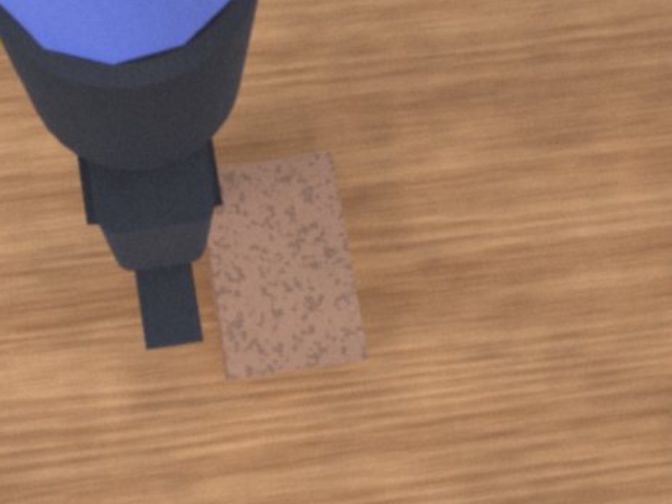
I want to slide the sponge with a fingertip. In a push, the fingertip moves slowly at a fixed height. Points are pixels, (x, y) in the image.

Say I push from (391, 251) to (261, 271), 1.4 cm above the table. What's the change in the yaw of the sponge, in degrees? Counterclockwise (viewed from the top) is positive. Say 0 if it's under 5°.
0
